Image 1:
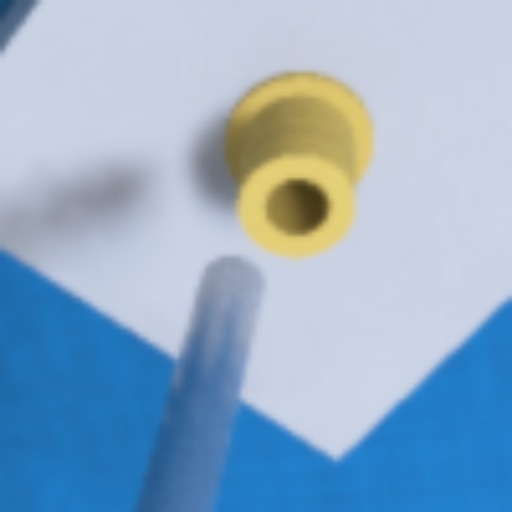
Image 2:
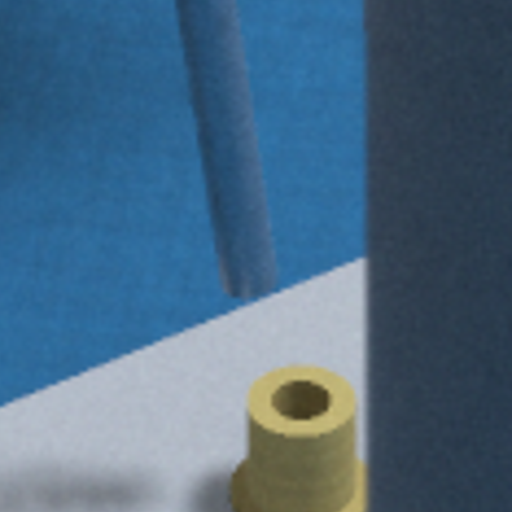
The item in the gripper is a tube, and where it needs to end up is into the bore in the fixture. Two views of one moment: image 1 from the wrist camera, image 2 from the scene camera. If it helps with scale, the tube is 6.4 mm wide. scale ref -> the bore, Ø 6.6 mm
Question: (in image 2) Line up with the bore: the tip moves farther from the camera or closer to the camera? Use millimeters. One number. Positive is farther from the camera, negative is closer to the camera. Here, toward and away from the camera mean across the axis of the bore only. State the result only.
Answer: -2.5
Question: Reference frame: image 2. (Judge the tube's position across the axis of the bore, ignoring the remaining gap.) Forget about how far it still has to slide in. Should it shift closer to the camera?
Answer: Yes
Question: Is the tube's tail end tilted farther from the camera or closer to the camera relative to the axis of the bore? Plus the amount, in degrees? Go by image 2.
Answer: Farther, 1°
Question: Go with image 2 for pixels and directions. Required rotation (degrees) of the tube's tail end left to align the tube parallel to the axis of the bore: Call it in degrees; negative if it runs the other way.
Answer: -6
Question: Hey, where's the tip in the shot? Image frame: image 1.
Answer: (233, 283)
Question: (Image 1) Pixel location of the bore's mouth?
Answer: (297, 207)
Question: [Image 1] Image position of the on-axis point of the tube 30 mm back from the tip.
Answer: (181, 481)
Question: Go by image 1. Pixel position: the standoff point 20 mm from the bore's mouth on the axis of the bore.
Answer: (294, 317)
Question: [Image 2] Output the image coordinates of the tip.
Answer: (249, 280)
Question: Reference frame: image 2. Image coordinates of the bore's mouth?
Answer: (301, 400)
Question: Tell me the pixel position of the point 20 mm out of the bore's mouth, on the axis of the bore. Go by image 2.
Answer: (300, 259)
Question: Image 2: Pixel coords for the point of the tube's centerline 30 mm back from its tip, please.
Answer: (214, 57)
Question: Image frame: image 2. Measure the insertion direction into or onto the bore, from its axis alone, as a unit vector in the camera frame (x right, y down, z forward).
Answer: [-0.06, 0.72, 0.69]
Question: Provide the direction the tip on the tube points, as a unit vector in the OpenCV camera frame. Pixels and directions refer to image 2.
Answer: [0.05, 0.73, 0.68]
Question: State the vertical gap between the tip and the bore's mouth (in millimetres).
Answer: 15.1 mm
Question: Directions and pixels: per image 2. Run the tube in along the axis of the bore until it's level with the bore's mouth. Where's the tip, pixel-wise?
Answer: (251, 385)
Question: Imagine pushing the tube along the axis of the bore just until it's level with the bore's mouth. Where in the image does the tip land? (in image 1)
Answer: (238, 203)
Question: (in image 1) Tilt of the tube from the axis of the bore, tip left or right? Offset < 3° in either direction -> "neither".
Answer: Right
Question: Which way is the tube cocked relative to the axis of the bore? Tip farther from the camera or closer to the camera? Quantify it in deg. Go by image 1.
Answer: Closer, 1°
